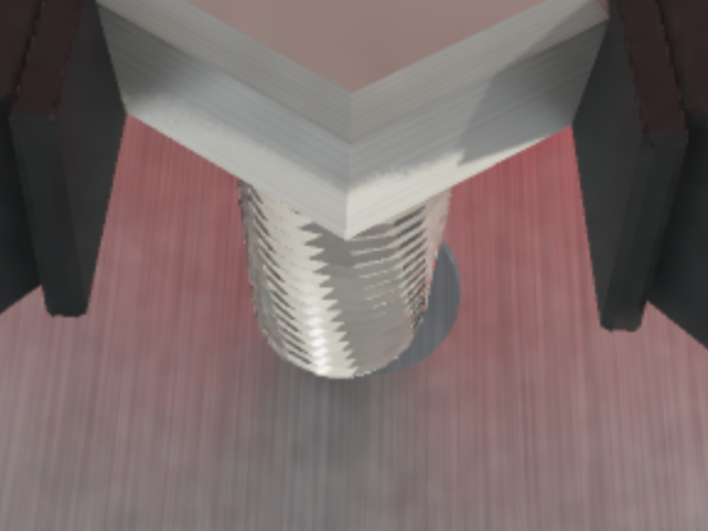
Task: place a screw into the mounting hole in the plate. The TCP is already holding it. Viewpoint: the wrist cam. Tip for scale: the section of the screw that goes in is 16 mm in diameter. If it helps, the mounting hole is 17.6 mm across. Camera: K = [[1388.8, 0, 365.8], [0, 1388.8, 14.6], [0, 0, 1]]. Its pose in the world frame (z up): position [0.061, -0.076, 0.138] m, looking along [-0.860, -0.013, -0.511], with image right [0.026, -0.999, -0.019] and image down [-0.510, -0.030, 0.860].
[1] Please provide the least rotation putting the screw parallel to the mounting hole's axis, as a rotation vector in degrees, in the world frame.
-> [0, 1, 0]

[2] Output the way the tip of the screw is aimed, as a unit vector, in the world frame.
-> [-1.00, 0.00, -0.01]

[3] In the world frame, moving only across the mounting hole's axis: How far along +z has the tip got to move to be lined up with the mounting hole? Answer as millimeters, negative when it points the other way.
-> -4.3

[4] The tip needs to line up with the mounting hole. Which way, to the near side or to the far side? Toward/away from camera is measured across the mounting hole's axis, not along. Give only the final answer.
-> Far side

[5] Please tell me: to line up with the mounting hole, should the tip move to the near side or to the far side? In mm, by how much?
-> 4.4 mm to the far side
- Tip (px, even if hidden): [340, 294]
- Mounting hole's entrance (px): [371, 286]
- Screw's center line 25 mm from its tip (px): [344, 185]
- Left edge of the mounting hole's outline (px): [282, 280]
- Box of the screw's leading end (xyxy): [260, 219, 419, 373]
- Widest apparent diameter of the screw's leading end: 160 px
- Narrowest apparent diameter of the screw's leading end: 154 px
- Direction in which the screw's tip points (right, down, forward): [-0.03, 0.50, 0.86]
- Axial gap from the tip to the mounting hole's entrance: 9.6 mm
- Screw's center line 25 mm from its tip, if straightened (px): [343, 182]
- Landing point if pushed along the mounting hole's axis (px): [339, 328]
